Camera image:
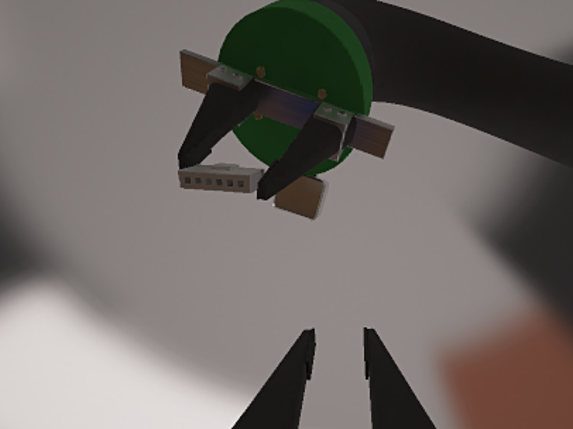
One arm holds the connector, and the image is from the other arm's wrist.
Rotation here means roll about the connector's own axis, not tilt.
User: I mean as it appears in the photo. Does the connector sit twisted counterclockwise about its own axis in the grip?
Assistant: yes
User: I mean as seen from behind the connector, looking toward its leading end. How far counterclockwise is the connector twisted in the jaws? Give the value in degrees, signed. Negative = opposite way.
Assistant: -15
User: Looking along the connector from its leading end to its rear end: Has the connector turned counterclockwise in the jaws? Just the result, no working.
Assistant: yes
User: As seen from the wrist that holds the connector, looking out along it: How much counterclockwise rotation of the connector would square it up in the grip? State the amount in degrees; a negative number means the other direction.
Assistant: 15
